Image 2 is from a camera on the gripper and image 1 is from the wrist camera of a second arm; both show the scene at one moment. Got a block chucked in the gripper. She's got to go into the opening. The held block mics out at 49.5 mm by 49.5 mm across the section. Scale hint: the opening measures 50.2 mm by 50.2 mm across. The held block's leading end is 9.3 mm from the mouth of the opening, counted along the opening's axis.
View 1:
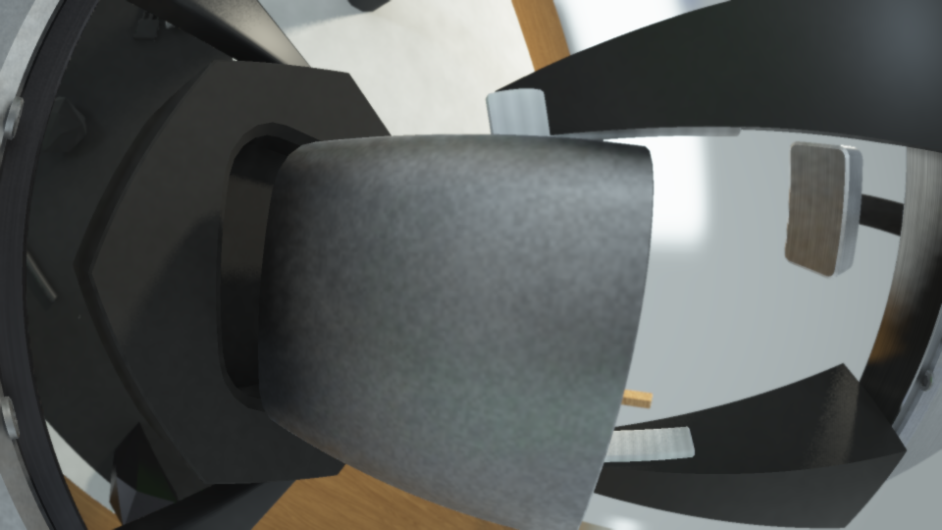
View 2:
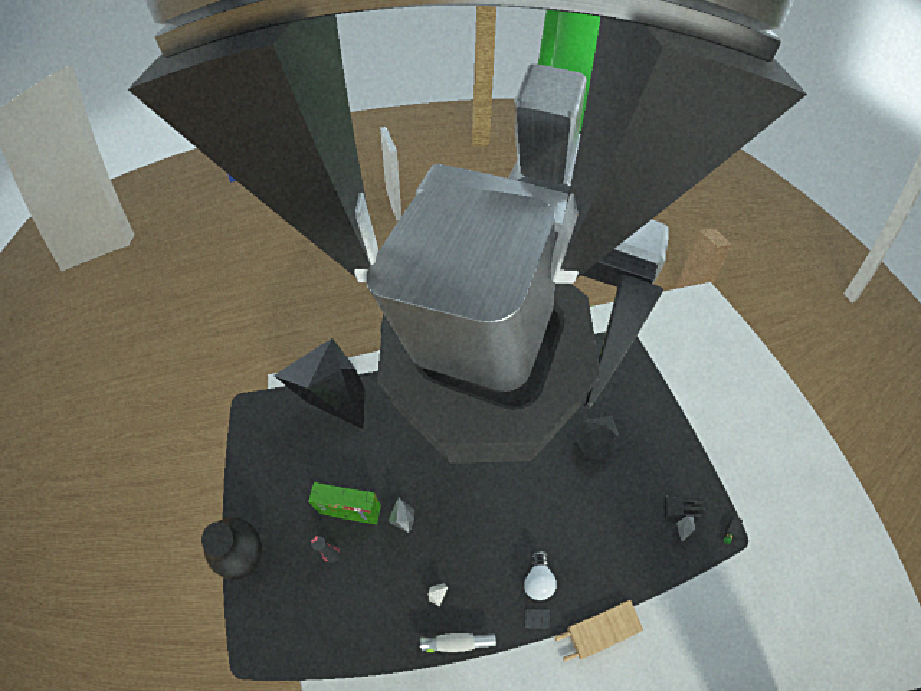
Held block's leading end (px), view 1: (360, 289)
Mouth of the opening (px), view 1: (326, 269)
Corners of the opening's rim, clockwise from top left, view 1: (245, 118), (393, 182), (388, 359), (235, 413)
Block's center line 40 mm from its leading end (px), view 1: (564, 329)
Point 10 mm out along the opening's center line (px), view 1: (362, 270)
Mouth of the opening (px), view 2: (491, 336)
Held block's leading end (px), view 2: (482, 323)
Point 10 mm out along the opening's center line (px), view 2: (491, 325)
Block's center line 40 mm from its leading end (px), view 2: (465, 258)
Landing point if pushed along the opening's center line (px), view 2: (482, 334)
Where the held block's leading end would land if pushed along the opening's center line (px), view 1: (326, 286)
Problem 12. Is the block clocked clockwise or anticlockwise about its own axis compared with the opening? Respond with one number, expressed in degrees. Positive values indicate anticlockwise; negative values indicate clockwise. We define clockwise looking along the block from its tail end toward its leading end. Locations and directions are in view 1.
0
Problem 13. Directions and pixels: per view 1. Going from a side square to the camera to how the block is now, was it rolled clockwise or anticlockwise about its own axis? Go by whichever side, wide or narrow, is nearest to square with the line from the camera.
Anticlockwise
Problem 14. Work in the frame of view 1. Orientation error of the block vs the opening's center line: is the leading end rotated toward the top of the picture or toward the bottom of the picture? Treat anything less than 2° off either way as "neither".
Up
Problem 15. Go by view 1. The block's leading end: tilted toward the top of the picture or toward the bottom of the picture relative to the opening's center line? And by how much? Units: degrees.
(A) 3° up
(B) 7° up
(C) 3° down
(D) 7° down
B
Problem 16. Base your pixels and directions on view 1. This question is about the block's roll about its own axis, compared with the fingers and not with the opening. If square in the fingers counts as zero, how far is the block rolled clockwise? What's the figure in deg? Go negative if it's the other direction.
22
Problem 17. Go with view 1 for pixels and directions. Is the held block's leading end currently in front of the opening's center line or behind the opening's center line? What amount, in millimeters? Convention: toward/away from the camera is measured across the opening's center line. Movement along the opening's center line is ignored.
Behind, 0.5 mm
